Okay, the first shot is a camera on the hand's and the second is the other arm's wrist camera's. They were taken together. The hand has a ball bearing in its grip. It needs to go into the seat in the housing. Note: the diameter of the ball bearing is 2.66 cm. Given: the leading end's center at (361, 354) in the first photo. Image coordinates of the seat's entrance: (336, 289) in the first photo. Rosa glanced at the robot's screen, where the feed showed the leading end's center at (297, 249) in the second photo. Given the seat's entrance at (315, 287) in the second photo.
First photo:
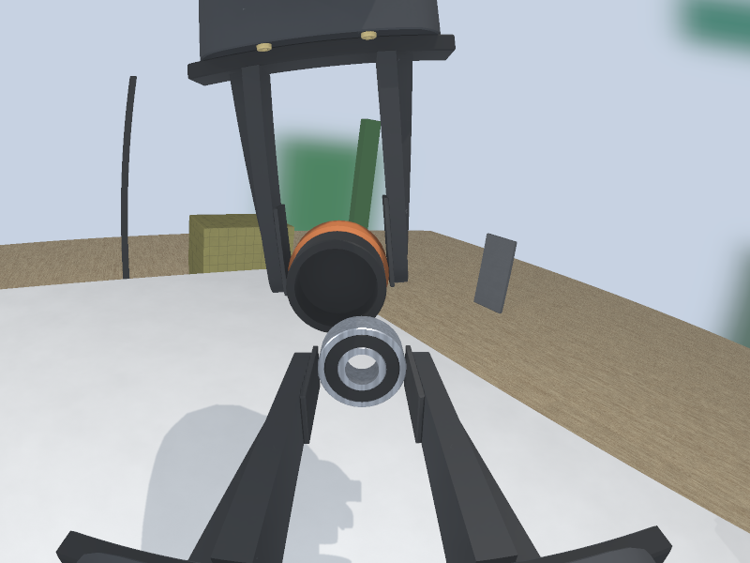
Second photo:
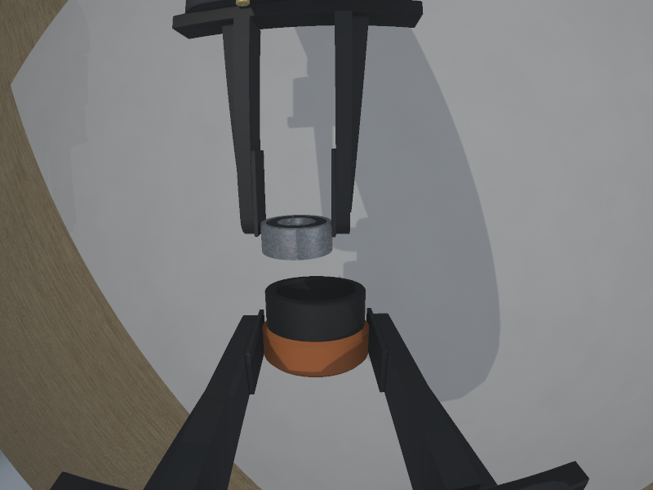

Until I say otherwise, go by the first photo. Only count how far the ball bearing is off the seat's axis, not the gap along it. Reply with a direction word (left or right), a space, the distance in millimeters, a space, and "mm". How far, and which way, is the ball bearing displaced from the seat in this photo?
right 10 mm
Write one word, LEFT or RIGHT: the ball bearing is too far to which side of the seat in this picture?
RIGHT
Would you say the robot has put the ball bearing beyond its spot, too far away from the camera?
Yes
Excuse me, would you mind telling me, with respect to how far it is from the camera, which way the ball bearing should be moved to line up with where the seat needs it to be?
Nearer the camera
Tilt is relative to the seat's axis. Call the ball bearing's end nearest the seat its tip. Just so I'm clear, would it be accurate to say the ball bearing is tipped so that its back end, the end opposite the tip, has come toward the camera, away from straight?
Yes
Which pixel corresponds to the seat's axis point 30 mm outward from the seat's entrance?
(329, 332)
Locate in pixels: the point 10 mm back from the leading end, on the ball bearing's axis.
(361, 368)
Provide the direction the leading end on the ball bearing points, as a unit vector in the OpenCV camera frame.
[-0.03, -0.24, 0.97]
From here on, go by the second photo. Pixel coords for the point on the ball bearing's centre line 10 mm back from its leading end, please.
(296, 223)
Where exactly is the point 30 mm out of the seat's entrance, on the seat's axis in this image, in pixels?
(314, 195)
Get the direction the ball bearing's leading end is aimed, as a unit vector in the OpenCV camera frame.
[0.01, 0.96, 0.27]
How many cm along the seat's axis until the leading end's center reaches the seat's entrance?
1.0 cm
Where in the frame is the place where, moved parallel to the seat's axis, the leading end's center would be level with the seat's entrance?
(297, 273)
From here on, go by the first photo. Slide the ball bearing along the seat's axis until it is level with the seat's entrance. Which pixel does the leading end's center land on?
(361, 340)
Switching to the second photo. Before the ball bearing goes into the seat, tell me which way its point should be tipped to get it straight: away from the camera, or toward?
Toward
